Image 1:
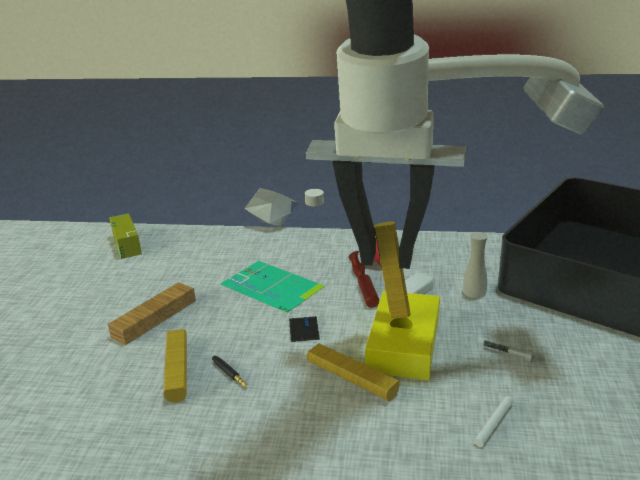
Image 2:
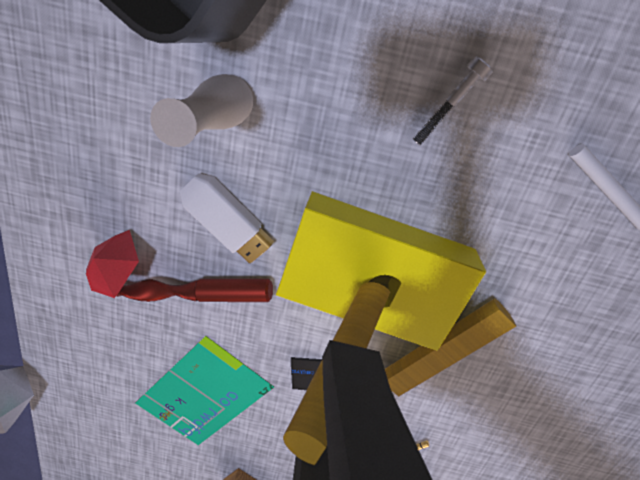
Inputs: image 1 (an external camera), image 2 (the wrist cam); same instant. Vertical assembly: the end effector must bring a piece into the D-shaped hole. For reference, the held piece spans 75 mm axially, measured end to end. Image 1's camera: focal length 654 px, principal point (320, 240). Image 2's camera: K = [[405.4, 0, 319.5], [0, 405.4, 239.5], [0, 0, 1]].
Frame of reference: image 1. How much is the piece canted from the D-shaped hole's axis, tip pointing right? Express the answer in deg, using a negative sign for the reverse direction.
10

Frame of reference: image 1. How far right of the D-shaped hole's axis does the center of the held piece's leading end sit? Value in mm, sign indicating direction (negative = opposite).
-1

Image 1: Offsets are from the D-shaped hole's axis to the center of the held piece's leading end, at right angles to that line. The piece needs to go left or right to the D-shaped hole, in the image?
Right

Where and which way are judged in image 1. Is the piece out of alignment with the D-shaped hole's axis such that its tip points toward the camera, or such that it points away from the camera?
toward

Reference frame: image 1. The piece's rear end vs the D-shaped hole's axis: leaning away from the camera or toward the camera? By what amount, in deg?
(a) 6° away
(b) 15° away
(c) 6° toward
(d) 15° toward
b

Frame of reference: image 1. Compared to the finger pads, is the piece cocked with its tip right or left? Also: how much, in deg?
right, 12°

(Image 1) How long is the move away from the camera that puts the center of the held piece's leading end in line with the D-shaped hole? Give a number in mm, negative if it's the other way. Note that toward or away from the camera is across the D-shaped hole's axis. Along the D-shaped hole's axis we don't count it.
-4

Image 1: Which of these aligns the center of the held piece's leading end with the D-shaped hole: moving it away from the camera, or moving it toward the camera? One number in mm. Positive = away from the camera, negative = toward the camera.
-4
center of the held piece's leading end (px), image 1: (400, 315)
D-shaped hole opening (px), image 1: (401, 324)
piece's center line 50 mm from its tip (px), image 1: (389, 255)
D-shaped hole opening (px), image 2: (384, 291)
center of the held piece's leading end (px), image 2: (375, 297)
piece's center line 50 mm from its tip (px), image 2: (335, 384)
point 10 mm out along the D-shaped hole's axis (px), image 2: (385, 303)
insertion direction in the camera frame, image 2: [0.12, -0.44, 0.89]
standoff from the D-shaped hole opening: 5 mm
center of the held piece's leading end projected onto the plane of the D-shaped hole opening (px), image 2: (375, 290)
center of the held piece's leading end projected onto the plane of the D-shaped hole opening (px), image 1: (400, 321)
